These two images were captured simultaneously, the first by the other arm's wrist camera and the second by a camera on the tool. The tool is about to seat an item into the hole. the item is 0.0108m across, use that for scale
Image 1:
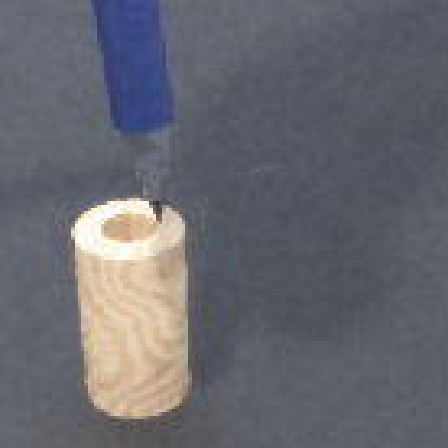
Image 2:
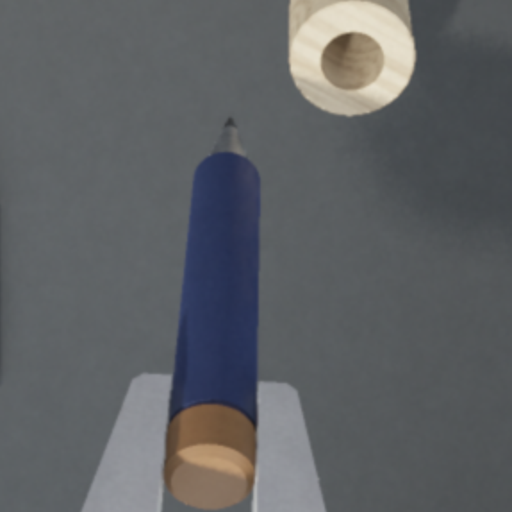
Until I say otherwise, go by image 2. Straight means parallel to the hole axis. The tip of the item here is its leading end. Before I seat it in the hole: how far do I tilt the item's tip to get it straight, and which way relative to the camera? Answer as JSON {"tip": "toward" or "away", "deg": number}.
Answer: {"tip": "toward", "deg": 5}
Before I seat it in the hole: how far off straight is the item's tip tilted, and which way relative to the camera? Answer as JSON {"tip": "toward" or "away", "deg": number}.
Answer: {"tip": "away", "deg": 5}
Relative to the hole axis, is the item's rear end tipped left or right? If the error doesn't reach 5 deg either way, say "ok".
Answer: ok
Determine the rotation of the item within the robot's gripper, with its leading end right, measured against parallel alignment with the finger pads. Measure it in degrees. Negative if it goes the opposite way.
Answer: 0
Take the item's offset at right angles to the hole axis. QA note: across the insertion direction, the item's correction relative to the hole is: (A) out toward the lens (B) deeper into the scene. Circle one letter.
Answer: A
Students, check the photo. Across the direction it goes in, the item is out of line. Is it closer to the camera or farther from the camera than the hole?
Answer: Farther
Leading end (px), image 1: (159, 220)
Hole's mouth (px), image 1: (128, 227)
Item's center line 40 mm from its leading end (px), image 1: (127, 12)
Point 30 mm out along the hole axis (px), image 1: (120, 92)
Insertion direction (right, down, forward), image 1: [0.00, 0.86, 0.50]
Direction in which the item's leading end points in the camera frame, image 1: [0.10, 0.86, 0.51]
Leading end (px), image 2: (230, 120)
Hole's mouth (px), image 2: (352, 61)
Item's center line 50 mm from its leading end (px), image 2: (220, 291)
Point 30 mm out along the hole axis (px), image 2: (358, 159)
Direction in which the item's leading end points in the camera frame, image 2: [-0.02, -0.69, 0.72]
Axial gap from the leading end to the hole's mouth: 14.0 mm
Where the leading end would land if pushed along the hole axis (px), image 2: (233, 77)
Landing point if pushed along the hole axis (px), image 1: (162, 284)
